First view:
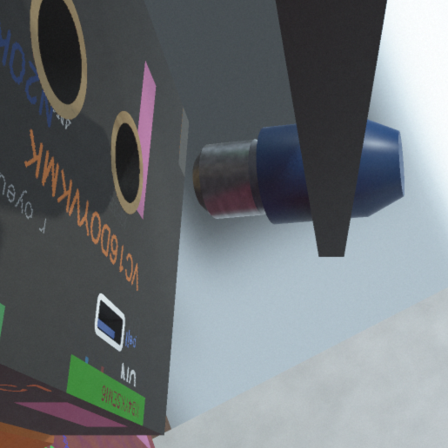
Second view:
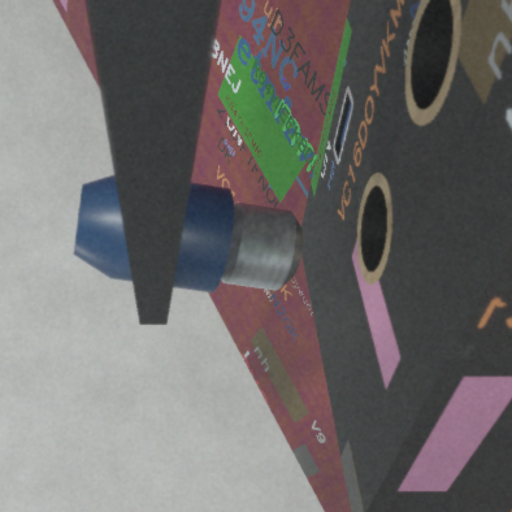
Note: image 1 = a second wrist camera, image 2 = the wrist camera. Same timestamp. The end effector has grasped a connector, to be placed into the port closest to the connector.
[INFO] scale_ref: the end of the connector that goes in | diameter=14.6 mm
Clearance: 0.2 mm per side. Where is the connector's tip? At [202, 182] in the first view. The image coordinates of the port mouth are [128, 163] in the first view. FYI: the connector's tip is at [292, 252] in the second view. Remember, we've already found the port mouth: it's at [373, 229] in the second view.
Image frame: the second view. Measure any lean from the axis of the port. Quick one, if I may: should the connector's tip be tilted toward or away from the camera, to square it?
Toward
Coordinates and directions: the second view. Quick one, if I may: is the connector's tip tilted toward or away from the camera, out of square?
Away
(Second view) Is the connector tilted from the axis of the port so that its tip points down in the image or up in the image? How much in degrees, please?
down, 8 degrees
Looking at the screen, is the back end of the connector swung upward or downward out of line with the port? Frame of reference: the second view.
upward
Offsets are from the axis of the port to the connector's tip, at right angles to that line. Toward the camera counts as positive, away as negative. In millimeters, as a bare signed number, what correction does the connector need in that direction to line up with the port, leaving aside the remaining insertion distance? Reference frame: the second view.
4.7
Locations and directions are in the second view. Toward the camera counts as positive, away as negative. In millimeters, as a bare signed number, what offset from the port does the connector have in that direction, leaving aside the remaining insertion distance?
-4.7
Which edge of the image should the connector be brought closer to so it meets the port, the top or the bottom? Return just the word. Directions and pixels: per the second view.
top
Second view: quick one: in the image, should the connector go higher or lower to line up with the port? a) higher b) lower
a
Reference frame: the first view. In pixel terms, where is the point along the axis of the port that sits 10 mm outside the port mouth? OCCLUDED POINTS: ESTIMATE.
[180, 163]
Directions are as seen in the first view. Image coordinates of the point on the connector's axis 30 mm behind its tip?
[351, 168]
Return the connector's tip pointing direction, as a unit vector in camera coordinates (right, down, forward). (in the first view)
[-0.98, 0.06, 0.18]
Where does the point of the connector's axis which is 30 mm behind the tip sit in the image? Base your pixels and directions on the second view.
[131, 228]
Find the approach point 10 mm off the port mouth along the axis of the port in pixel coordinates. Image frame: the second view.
[316, 229]
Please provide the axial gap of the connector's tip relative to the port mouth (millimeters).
13.1 mm
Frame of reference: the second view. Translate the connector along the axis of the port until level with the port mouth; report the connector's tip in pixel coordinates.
[364, 252]
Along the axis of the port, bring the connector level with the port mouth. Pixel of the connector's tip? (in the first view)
[137, 182]
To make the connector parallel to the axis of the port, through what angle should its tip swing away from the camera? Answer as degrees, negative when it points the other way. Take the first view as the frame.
-10
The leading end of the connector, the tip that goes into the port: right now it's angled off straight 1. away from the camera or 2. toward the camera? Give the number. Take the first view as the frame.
1
